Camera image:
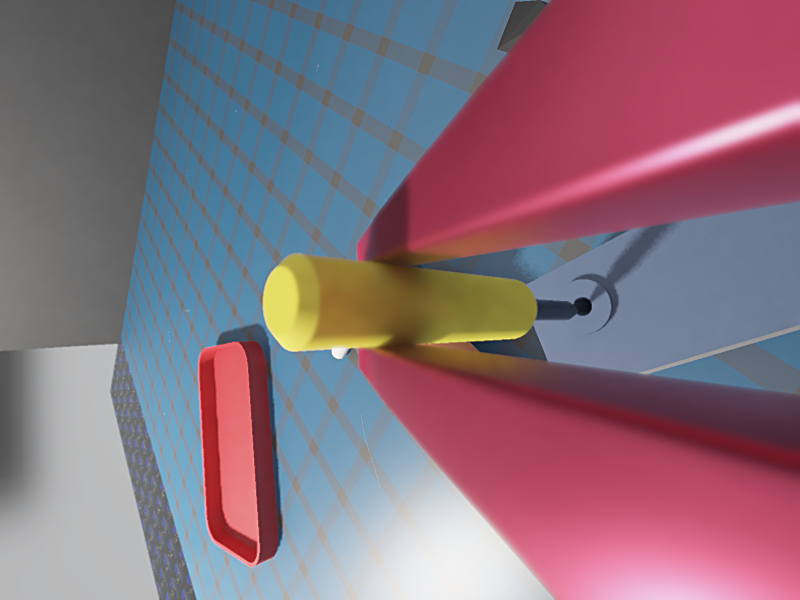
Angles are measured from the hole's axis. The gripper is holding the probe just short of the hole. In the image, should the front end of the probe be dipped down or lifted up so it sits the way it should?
up
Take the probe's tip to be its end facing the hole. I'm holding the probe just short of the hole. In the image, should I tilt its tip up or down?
Up
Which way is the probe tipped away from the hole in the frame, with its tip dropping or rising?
dropping
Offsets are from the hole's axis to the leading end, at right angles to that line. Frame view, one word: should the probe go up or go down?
up
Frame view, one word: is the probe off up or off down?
down
